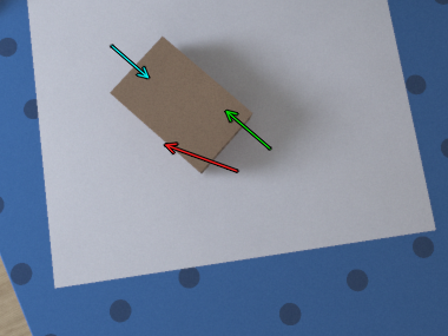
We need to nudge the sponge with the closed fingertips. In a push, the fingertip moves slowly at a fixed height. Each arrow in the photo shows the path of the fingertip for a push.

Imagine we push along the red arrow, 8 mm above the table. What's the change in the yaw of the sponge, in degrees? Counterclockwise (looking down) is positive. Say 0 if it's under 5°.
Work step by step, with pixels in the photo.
The push goes from (236, 170) to (166, 145).
In the photo, it goes mostly left.
The center of mass is at (182, 106).
The push's line passes below the center of mass.
Pushing left, below the center of mass, turns it clockwise.
Answer: -25
